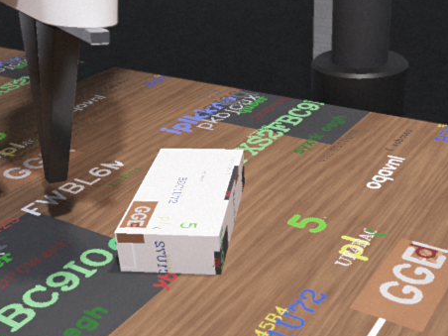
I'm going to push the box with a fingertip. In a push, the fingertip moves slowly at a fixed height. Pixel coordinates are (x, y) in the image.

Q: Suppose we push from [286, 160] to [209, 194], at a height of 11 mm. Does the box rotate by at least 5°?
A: Yes.
